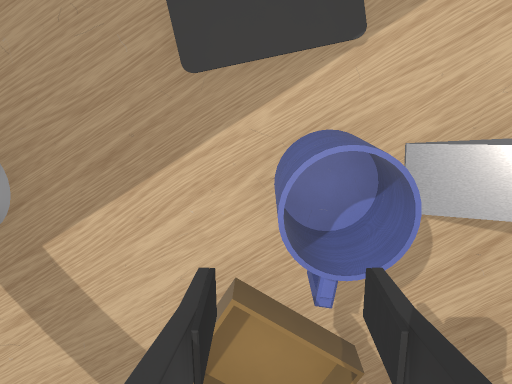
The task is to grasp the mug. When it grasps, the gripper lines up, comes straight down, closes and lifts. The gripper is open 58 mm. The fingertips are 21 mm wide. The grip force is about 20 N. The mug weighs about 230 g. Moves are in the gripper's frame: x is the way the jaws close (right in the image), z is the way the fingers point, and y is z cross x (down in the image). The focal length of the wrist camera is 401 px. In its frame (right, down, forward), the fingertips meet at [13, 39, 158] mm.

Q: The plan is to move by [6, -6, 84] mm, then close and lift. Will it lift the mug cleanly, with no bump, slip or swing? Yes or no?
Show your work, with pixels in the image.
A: Open fingertips: [241, 212] and [339, 212]
Their height above the table: 87 mm
Way in: clear.
Between the pads: nothing. They close 2 mm short of it.
Answer: No

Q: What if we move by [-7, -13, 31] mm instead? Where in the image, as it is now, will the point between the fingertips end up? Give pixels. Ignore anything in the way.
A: [270, 234]

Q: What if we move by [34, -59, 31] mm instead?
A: [366, 132]
